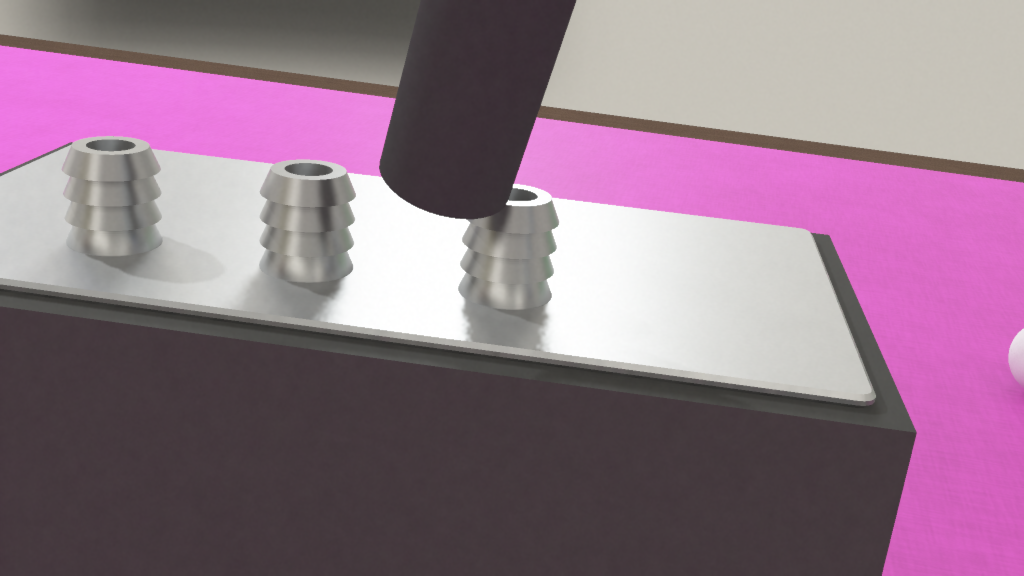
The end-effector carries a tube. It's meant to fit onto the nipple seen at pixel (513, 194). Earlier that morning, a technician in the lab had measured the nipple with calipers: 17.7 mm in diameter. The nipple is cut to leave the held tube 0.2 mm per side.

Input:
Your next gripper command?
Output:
Tilt the tube's rear end 11° left and 15° farther from the camera, pivoting on its leading end. Move the tube 12.3 mm right and 11.9 mm farther from the camera. Then push it straight on.
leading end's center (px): (444, 180)
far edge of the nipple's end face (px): (513, 184)
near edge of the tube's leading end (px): (435, 215)
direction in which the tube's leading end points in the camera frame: [-0.28, 0.77, 0.57]
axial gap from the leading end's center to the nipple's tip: 4.8 mm
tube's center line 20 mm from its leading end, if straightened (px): (452, 62)
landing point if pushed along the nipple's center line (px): (442, 207)
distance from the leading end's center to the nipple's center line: 17.1 mm
